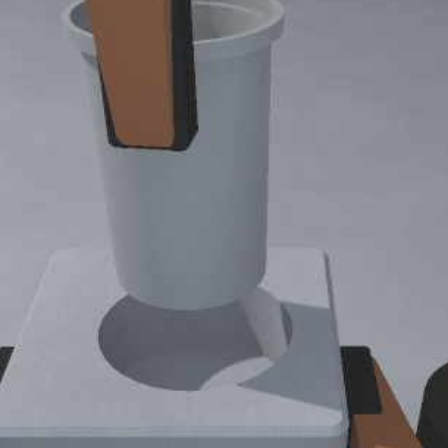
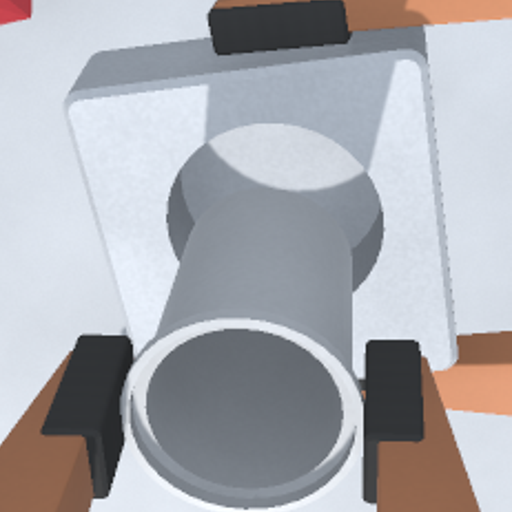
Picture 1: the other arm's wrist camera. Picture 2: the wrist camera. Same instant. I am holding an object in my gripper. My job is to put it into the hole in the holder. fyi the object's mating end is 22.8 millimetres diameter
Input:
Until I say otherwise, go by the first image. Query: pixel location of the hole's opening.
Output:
(195, 327)
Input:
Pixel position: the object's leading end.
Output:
(191, 267)
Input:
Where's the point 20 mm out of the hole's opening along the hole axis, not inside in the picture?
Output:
(188, 217)
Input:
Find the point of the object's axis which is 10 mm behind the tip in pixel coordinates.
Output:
(187, 208)
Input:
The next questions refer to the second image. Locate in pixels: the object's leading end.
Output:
(269, 264)
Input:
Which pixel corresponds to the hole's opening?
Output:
(275, 226)
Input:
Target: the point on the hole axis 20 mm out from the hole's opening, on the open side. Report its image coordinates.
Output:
(263, 295)
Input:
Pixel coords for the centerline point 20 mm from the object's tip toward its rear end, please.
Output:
(256, 342)
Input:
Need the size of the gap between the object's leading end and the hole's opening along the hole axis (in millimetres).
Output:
11.5 mm
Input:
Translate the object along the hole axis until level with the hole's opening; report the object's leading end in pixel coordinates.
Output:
(275, 226)
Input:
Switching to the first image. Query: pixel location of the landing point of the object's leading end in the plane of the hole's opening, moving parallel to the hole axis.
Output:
(195, 327)
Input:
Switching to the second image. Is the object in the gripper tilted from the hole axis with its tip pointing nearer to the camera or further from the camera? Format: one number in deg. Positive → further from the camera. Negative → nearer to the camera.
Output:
0
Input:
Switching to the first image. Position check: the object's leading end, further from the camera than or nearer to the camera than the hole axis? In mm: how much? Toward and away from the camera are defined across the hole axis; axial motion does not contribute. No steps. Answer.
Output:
0.0 mm
